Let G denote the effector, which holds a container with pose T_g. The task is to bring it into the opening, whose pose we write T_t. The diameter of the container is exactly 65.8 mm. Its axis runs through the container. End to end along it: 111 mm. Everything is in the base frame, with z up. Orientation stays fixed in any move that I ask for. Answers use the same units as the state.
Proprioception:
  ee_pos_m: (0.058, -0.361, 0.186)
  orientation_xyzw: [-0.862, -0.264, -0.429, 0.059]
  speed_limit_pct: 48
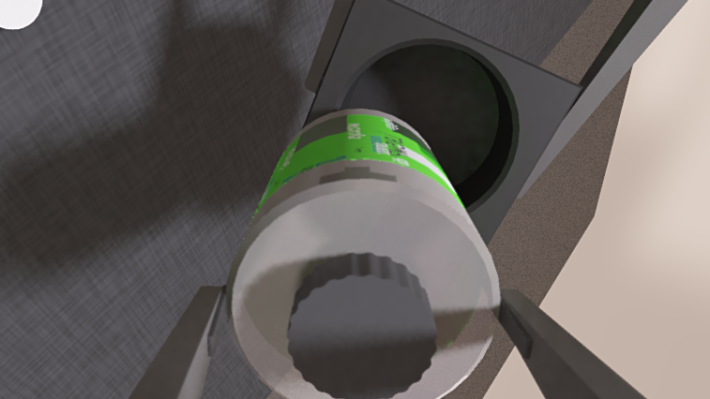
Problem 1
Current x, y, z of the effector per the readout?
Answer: (0.058, -0.361, 0.186)
